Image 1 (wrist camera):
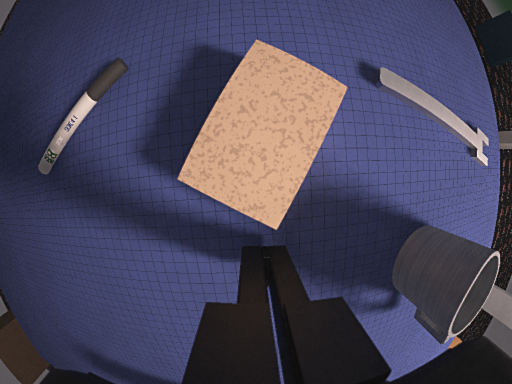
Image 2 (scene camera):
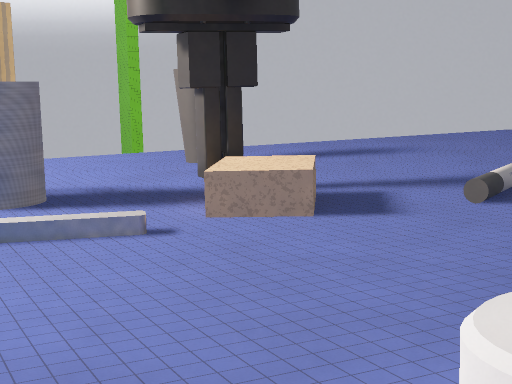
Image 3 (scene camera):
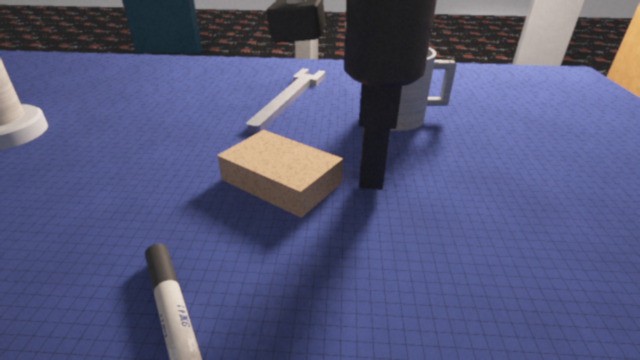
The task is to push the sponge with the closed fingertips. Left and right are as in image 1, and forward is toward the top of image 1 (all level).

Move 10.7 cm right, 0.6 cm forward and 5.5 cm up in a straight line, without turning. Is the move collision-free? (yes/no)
yes
